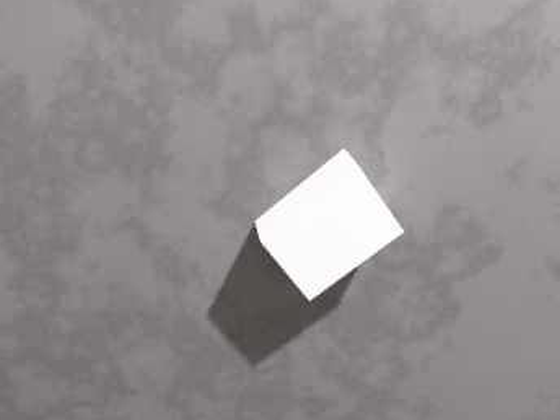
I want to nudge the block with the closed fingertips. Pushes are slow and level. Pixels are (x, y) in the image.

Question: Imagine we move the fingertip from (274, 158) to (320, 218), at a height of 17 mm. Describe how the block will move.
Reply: It slides along with almost no turn.

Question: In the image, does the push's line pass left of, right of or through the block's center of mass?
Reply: Through it

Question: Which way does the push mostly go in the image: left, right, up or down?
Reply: down
